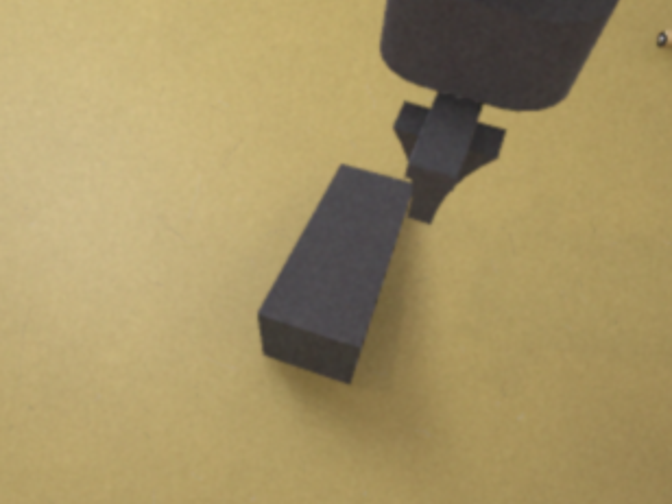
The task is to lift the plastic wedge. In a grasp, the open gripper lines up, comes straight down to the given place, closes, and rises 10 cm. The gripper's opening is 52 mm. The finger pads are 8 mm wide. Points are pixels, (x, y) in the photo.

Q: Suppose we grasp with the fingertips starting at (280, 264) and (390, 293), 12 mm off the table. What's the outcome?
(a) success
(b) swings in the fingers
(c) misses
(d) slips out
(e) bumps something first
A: a
